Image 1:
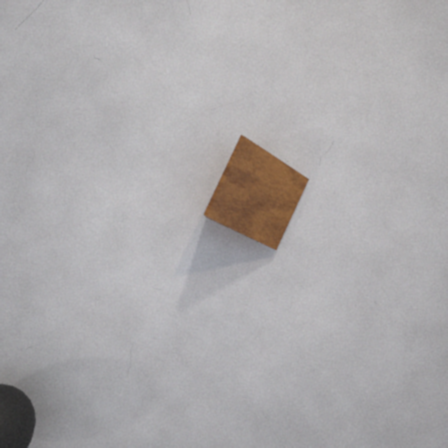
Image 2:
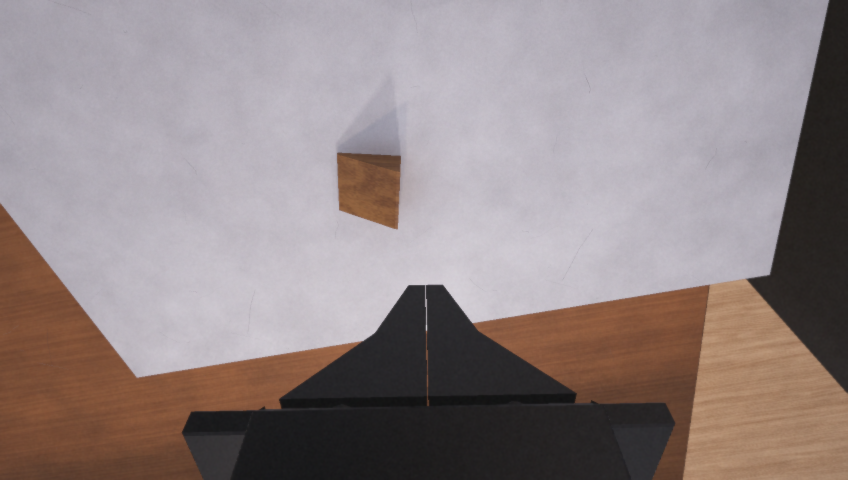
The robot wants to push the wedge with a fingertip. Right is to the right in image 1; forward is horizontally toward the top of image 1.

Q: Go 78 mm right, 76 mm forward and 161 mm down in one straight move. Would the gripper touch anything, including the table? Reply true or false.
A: false
